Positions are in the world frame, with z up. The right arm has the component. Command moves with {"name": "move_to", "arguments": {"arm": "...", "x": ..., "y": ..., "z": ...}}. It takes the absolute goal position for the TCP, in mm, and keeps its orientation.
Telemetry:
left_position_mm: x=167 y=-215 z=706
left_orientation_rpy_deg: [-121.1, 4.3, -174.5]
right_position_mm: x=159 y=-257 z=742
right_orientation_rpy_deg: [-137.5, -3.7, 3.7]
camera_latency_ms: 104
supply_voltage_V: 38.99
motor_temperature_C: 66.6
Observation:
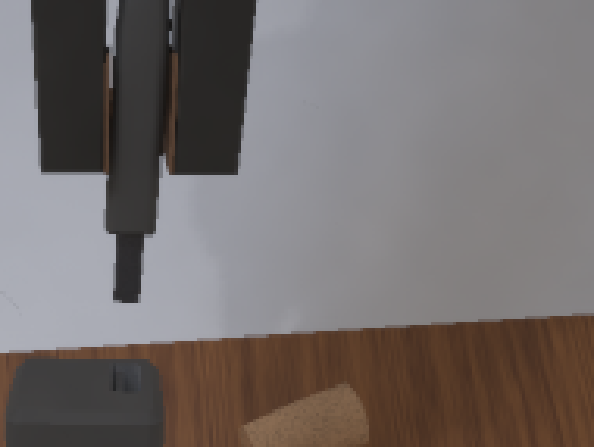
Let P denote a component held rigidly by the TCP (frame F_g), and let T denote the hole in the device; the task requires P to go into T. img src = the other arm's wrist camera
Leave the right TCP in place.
{"name": "move_to", "arguments": {"arm": "right", "x": 159, "y": -257, "z": 742}}
